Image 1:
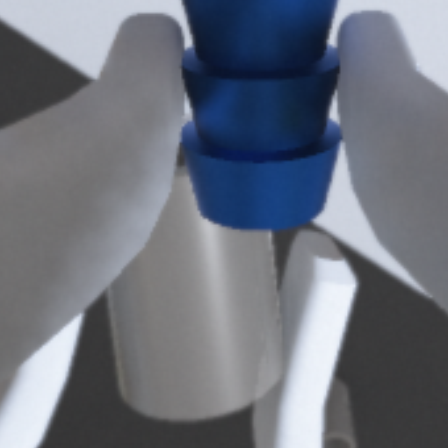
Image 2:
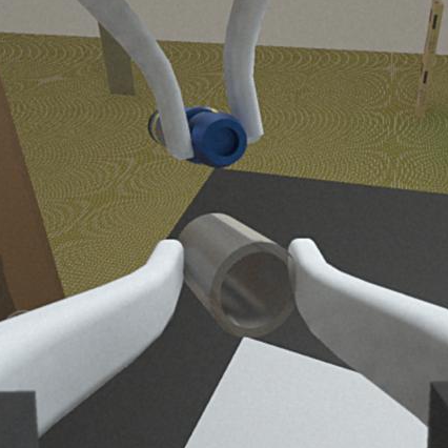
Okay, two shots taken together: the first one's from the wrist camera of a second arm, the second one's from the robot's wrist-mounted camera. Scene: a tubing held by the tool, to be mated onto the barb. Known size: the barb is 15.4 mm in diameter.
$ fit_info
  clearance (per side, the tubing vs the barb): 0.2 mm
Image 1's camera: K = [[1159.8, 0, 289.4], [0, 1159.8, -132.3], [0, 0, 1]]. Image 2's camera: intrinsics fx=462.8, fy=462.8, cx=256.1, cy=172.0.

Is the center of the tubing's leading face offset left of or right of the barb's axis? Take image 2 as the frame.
Left

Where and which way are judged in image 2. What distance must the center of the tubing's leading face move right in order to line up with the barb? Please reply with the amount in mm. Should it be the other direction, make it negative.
4.6

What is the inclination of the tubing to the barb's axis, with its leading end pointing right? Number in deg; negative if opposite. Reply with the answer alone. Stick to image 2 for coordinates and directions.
-6

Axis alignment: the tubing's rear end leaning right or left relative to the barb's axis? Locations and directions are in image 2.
Right

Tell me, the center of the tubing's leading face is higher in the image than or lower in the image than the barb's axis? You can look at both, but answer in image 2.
Lower

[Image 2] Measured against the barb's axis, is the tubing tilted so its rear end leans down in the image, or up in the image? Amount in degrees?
0°

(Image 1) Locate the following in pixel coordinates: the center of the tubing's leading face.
[174, 142]

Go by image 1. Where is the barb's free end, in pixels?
[261, 204]

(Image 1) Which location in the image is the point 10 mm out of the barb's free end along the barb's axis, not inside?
[262, 304]

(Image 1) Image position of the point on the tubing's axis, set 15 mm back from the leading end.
[189, 262]

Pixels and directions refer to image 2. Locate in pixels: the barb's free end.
[225, 142]

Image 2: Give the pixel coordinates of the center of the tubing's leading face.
[211, 251]

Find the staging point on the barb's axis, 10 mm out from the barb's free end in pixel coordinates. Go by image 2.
[235, 144]

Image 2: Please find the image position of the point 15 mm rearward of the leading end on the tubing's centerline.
[232, 269]

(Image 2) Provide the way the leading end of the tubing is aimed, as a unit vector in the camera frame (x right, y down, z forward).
[-0.40, -0.12, 0.91]

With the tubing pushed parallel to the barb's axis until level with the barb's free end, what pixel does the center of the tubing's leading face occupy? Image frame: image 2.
[209, 247]

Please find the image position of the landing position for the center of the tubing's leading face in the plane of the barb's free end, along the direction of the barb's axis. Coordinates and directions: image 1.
[173, 114]
